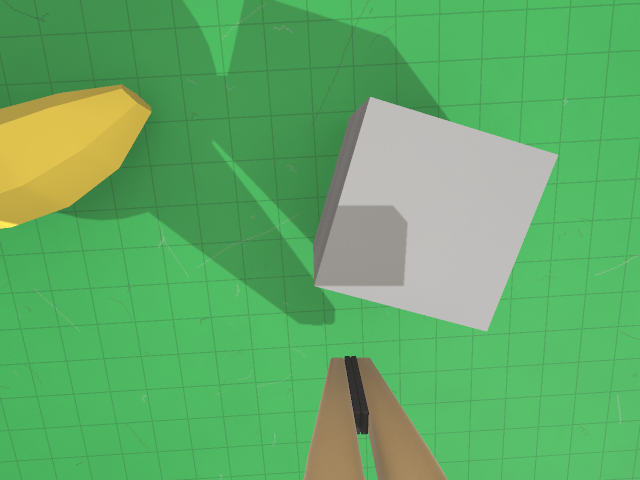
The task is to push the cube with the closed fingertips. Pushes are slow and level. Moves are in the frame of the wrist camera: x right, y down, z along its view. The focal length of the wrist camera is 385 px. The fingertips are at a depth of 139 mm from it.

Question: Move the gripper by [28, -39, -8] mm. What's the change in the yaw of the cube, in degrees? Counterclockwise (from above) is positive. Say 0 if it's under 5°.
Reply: 22
